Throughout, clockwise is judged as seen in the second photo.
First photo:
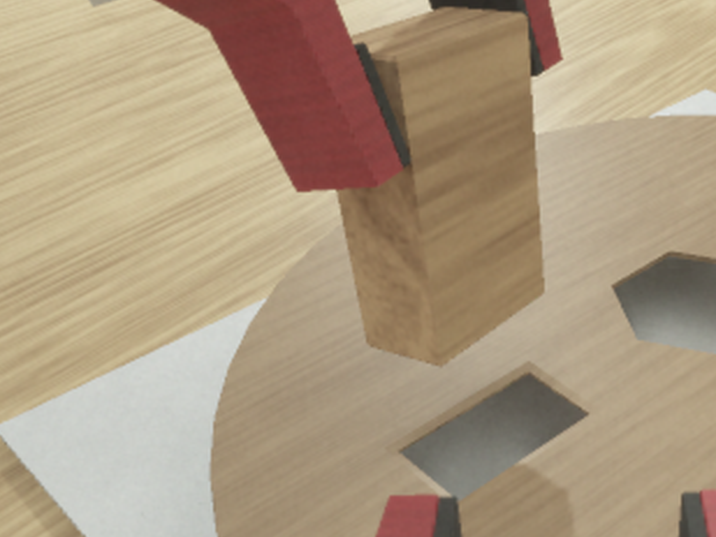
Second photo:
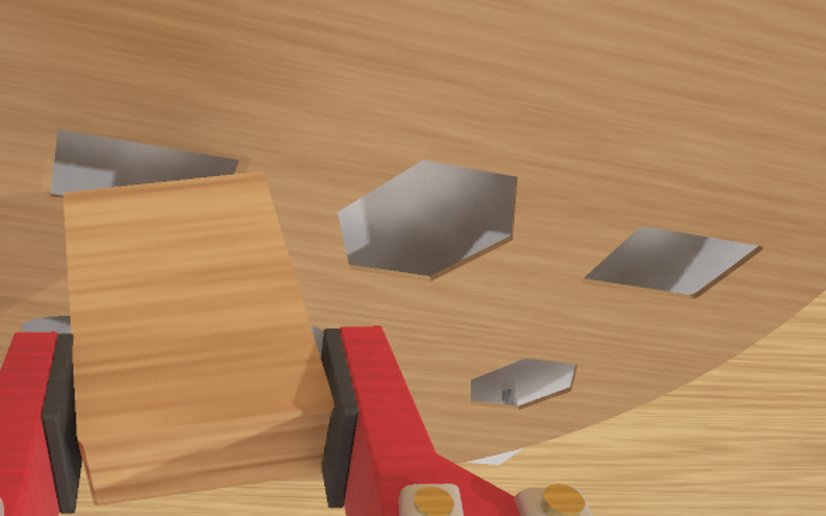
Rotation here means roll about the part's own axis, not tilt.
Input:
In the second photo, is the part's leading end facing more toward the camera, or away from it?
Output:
away
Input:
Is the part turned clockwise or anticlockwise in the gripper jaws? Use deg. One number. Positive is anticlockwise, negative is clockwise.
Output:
1
